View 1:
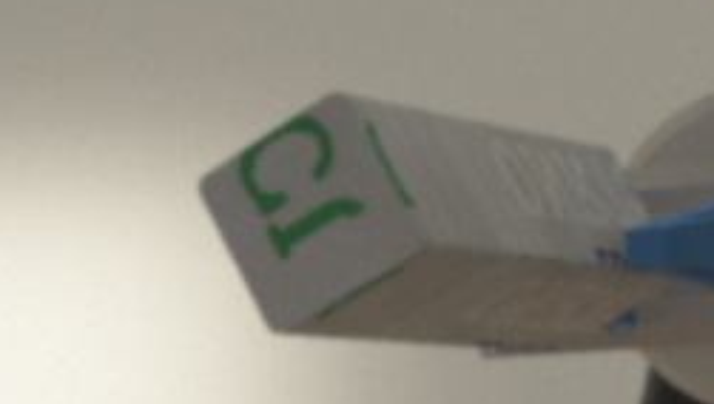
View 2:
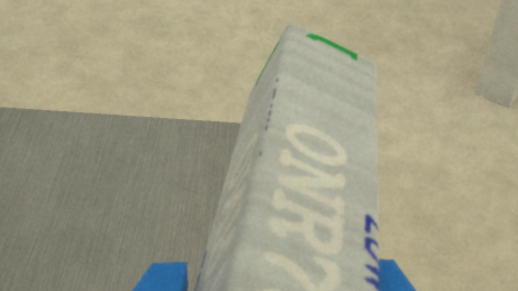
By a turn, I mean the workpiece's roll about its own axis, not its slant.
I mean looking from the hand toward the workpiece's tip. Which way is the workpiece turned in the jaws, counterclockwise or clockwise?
Clockwise
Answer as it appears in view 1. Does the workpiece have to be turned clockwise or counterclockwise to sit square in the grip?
Clockwise
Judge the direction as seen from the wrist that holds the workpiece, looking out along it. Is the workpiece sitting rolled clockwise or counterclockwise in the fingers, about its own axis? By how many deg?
Clockwise, 25°
